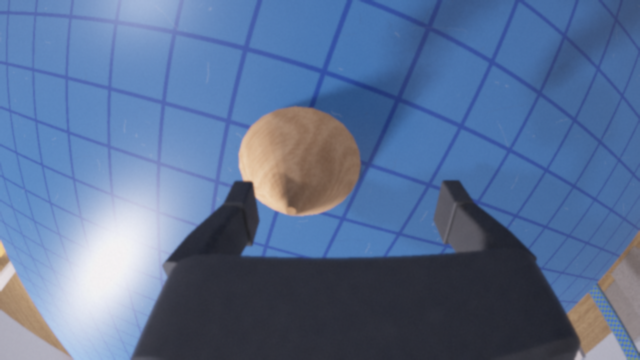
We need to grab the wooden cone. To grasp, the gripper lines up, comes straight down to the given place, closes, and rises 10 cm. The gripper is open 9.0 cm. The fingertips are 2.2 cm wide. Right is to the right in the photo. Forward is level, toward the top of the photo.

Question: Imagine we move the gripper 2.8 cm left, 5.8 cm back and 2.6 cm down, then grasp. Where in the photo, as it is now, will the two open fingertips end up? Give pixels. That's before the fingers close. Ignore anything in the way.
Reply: [235, 249] and [367, 250]

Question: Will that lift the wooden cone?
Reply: No

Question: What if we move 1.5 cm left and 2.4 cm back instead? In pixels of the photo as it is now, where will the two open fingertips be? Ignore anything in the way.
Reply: [235, 237] and [400, 237]

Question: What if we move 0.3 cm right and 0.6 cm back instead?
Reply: [264, 211] and [440, 210]

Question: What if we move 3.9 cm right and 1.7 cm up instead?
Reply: [336, 225] and [513, 219]

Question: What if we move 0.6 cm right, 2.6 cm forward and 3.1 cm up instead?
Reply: [248, 191] and [488, 190]

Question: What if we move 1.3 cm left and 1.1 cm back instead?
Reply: [235, 219] and [408, 219]

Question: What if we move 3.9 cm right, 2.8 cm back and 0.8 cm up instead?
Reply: [335, 255] and [490, 247]

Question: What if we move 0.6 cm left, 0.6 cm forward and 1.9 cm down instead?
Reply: [252, 172] and [419, 172]

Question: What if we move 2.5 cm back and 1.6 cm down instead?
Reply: [267, 221] and [420, 220]
